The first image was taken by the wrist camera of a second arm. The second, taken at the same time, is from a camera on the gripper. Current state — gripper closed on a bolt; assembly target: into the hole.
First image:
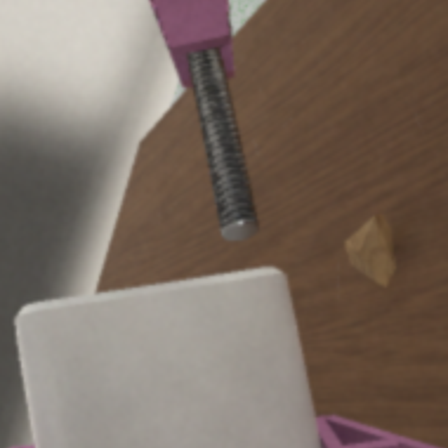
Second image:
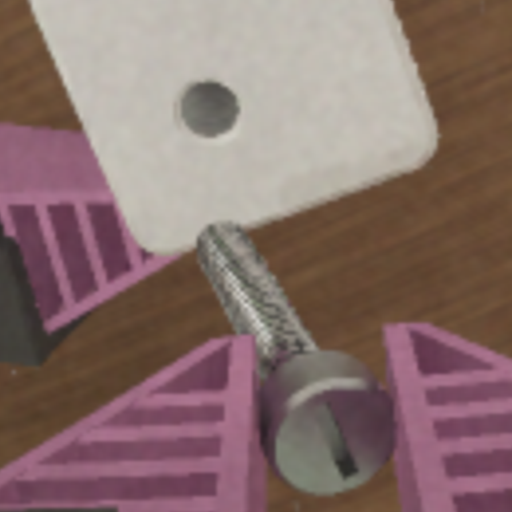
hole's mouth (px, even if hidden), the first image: (164, 297)
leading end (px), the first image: (241, 232)
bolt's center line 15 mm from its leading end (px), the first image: (220, 131)
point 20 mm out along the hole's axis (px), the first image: (136, 144)
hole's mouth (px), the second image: (209, 111)
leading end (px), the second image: (221, 243)
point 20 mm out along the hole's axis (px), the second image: (199, 190)
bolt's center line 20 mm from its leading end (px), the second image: (275, 339)
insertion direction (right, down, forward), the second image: [-0.03, -0.21, 0.98]
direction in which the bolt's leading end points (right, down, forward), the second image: [-0.27, -0.19, 0.94]
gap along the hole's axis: 0.61 cm
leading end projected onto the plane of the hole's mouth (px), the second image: (223, 218)
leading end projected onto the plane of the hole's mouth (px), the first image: (250, 280)

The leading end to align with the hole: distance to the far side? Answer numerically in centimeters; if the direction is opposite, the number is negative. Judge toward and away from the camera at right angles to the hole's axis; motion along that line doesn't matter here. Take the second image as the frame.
-1.05

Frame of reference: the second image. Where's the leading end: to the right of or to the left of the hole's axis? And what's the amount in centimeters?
right, 0.23 cm

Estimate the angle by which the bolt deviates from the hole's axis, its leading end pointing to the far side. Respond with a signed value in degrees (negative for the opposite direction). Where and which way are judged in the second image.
2.3

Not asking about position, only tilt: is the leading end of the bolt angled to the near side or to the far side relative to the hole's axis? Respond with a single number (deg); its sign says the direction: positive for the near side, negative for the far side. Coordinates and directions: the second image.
-2.3

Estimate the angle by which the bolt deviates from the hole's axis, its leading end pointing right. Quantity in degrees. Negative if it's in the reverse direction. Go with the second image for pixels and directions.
-13.9

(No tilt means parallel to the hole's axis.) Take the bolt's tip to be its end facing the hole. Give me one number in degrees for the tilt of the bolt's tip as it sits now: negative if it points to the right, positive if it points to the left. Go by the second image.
+13.9°

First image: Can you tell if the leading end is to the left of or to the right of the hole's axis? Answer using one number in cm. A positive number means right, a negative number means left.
1.07

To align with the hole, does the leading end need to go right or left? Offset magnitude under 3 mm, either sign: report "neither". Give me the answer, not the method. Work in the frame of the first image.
left
